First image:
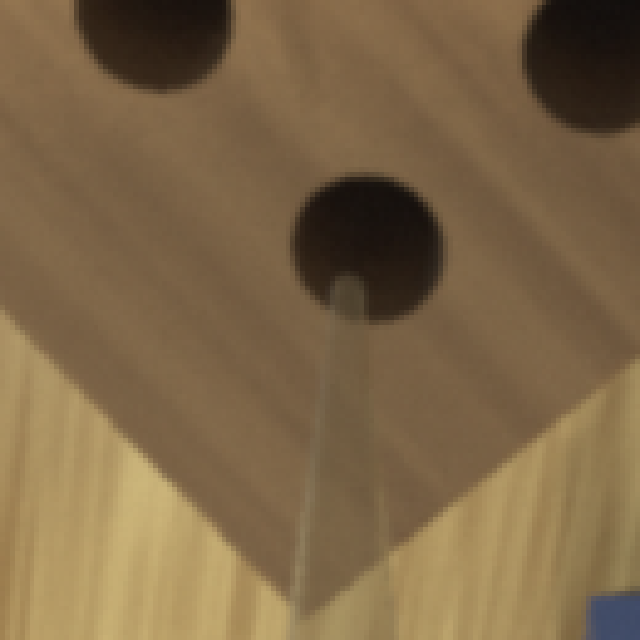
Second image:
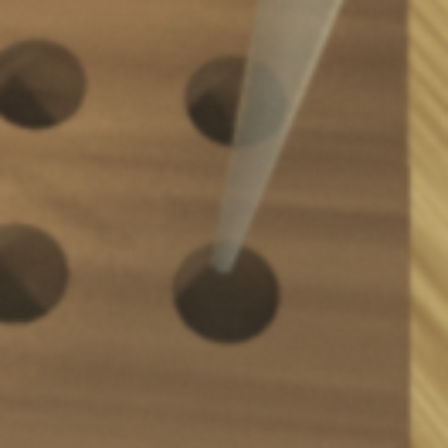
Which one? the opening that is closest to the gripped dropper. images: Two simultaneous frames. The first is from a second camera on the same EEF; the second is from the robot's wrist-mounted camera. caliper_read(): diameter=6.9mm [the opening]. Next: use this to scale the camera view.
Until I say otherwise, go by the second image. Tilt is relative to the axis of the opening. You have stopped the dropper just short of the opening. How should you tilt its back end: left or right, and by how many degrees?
Left, 4.8°
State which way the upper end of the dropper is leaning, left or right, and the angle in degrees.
Right, 4.8 degrees
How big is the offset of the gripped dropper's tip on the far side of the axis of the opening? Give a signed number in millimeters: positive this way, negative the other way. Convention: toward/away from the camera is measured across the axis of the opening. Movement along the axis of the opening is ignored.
-0.3
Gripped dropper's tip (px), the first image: [348, 287]
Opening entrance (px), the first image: [368, 249]
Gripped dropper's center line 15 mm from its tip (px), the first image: [345, 447]
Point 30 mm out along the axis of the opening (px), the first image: [310, 544]
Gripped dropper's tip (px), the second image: [221, 263]
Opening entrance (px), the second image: [226, 292]
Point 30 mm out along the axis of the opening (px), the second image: [250, 61]
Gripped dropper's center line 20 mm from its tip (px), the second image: [267, 107]
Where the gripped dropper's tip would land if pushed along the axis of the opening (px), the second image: [218, 295]
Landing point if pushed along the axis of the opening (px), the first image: [356, 245]
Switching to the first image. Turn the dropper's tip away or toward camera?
away
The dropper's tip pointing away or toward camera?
toward
